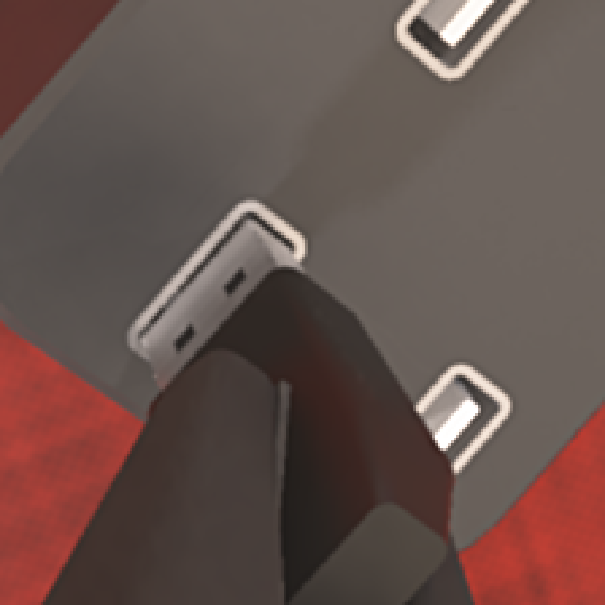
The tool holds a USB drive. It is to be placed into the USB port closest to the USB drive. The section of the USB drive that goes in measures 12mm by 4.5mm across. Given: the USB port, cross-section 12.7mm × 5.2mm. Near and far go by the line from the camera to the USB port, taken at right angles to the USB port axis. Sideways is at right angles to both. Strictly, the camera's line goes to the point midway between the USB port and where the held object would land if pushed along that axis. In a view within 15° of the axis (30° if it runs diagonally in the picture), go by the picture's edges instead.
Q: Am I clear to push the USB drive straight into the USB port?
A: Yes. It's lined up and straight, so guide it straight in.
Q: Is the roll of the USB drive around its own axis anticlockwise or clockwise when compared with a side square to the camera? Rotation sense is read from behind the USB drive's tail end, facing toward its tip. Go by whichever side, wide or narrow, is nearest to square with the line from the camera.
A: anticlockwise
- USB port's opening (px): (217, 292)
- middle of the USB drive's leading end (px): (216, 295)
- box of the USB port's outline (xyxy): [133, 207, 299, 375]
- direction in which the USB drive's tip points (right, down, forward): [-0.28, -0.27, 0.92]
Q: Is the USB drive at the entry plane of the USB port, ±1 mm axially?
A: yes
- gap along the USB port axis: 0.2 mm
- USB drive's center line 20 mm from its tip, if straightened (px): (276, 421)
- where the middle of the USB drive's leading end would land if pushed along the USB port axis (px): (216, 293)
